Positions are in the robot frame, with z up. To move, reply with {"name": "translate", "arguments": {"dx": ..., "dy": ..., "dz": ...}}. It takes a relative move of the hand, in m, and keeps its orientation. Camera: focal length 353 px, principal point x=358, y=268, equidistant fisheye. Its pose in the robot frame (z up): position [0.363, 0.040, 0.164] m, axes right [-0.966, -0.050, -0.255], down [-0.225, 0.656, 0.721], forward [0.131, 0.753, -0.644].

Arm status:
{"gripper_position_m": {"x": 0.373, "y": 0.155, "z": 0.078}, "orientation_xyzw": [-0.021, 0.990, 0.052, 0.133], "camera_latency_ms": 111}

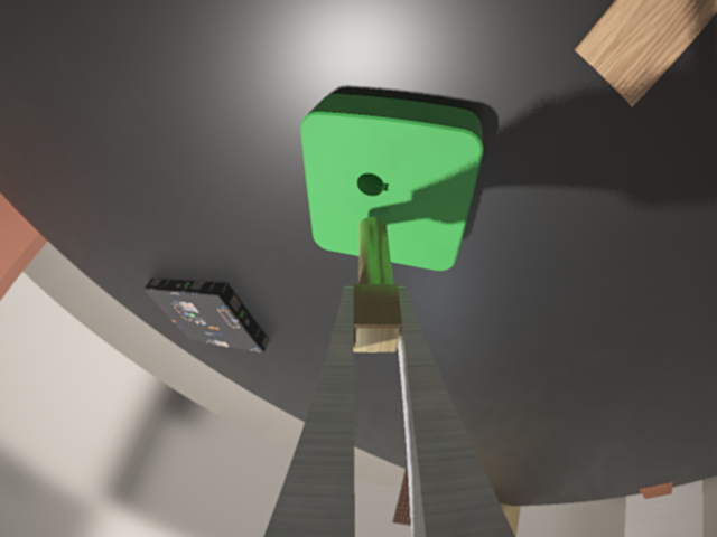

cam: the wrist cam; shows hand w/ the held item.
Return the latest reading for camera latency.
111 ms
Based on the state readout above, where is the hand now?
{"x": 0.373, "y": 0.155, "z": 0.078}
